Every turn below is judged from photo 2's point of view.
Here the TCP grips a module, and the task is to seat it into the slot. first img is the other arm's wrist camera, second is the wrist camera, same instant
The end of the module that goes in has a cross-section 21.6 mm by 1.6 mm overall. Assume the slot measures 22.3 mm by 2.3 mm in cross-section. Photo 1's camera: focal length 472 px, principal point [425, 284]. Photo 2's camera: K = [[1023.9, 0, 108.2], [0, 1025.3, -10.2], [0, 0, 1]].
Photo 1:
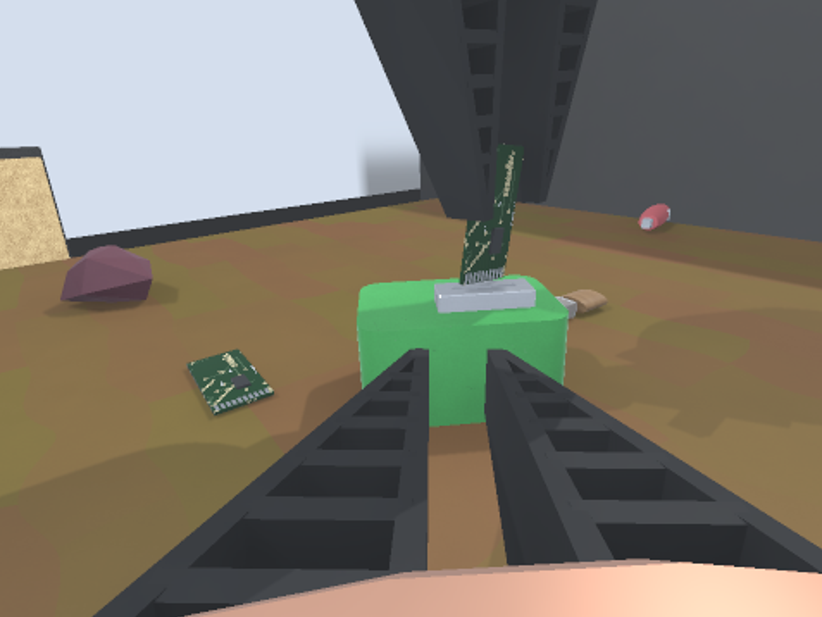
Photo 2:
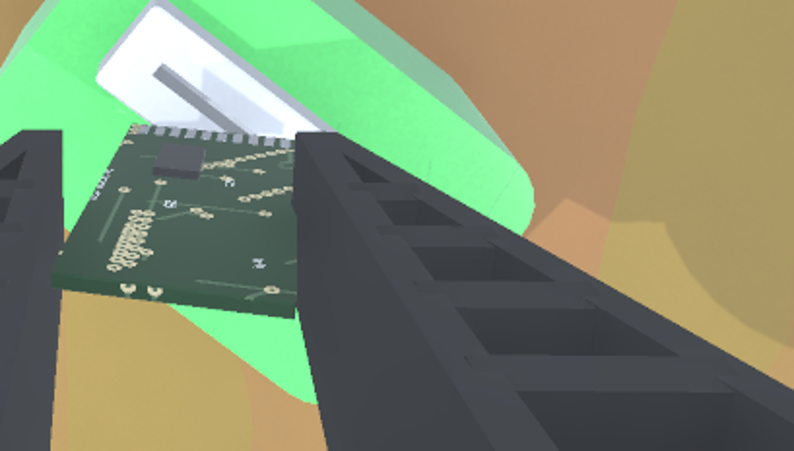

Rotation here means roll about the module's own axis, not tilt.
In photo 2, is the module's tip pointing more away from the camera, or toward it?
away
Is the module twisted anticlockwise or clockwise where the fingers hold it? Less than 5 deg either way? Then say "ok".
ok
